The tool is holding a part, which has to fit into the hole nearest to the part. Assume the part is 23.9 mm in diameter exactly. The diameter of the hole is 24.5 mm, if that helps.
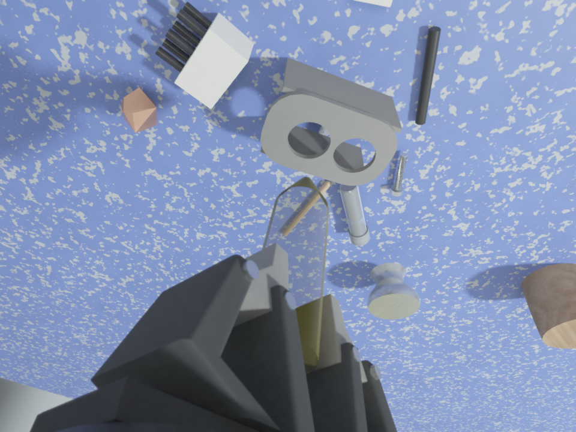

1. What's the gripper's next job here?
Swing the part's rear end 5° right and 7° farther from the camera, pivoting on its tip. Move the part 1 mm right and 4 mm farther from the camera. Then slide it straight in.
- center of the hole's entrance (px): (308, 141)
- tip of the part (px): (306, 182)
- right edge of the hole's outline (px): (330, 141)
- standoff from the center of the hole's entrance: 40 mm
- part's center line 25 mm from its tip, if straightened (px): (305, 220)
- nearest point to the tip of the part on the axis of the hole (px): (307, 188)
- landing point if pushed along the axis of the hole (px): (307, 134)
